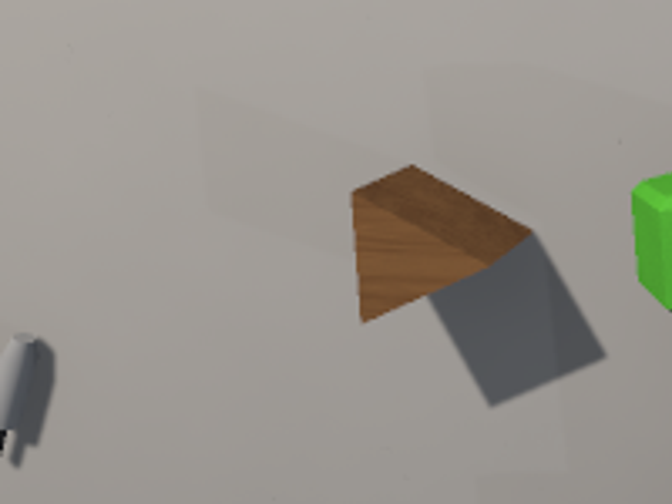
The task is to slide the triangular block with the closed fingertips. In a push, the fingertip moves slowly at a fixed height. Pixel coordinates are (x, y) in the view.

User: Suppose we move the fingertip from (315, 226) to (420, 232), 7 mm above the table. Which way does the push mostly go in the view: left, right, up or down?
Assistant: right

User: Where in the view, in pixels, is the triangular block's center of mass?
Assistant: (429, 243)

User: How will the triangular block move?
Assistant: It slides along with almost no turn.
